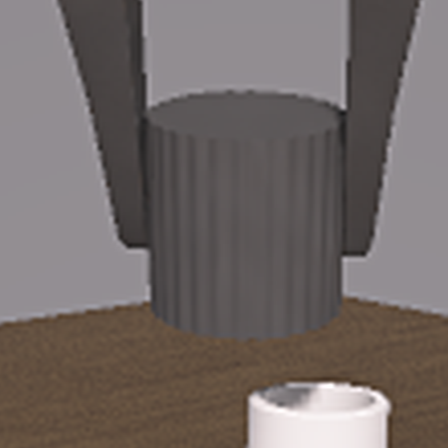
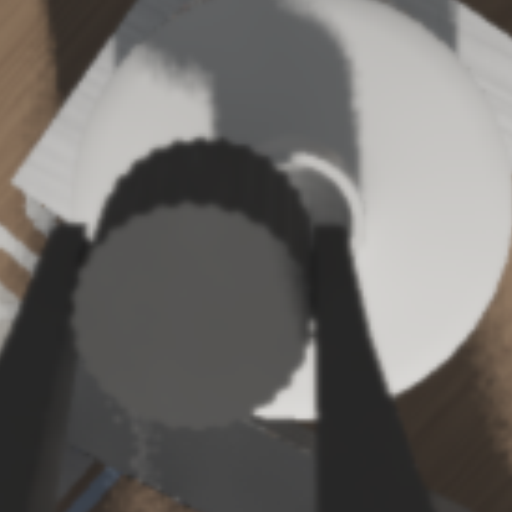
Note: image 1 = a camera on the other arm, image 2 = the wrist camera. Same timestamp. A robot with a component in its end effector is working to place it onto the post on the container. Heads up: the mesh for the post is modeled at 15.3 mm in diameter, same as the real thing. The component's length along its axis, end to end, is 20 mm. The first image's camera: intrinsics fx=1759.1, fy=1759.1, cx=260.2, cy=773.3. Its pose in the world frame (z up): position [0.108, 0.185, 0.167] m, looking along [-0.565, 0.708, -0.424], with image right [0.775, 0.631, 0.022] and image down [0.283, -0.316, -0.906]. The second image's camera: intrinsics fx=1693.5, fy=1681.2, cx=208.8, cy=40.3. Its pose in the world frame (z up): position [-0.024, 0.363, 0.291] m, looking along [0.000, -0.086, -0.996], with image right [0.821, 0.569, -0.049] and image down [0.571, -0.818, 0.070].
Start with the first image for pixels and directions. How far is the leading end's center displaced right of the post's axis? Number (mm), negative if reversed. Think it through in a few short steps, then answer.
Leading end at [245, 306], post at [318, 397]
Gap along the axis ≈ 9.5 mm
Pushed straight on, it lands at [243, 394]
Its miss has a component of 74.7 px left
Scale that way ≈ 9.17 px/mm
Offset = 74.7 / 9.17 = 8.1 mm
=> -8.1
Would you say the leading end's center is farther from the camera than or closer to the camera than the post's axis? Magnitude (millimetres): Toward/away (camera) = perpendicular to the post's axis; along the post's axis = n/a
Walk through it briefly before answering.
Leading end at [245, 306], post at [318, 397]
Gap along the axis ≈ 9.5 mm
Pushed straight on, it lands at [243, 394]
Its miss has a component of 1.7 px farther from the camera
Scale that way ≈ 2.1 px/mm
Offset = 1.7 / 2.1 = 0.8 mm
=> 0.8 mm farther
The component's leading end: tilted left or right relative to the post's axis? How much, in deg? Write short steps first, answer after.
Leading end at [245, 306]
10 mm back along its center line: [245, 211]
If it were straight, that would be at [247, 208]
The difference has a component of 1.0 px left
At about 9.6 px/mm, that's 1.0 / 9.6 = 0.1 mm
Its rear end leans asin(0.1 / 10) = 1° that way, so its leading end points right
=> 1° right
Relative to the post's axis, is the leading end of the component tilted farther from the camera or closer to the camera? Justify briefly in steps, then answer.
If it were straight, the component would be seen about 80° from end-on
It's seen about 71° from end-on
Its rear end leans 80 - 71 = 9° closer to the camera, so its leading end points farther from the camera
=> Farther
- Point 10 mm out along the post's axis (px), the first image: [321, 304]
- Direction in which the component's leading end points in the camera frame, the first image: [-0.01, 0.83, 0.56]
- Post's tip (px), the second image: [291, 225]
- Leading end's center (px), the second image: [204, 238]
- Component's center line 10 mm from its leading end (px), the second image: [198, 276]
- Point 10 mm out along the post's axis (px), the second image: [291, 244]
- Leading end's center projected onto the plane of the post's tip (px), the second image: [209, 221]
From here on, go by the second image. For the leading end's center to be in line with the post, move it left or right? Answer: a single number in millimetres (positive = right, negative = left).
8.2
